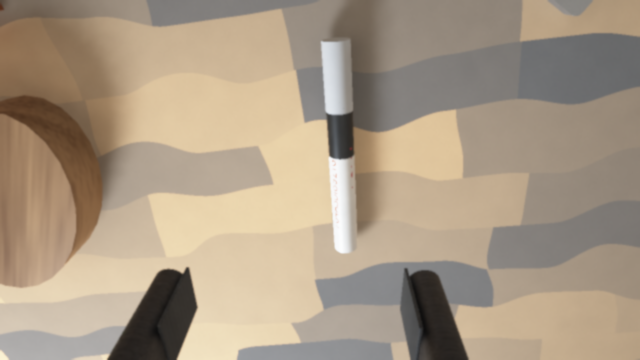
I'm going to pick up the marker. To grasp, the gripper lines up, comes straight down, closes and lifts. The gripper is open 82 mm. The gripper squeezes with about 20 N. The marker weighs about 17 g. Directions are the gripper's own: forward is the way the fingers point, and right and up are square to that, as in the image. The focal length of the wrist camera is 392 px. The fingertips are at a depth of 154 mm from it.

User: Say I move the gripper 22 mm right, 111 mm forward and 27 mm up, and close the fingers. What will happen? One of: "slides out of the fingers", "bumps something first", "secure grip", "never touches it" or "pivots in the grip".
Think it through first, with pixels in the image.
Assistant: Open fingertips: (278, 127) and (413, 126)
Their height above the table: 7 mm
Way in: clear.
The fingers overlap it by 9 mm from their tips.
Width at the pads: 15 mm
Once gripped, the pads press on it head-on.
Weight: about 17 g
Center of mass: (341, 155), 19 mm horizontally from the middle of where it's gripped
The pads can hold that.
Answer: secure grip
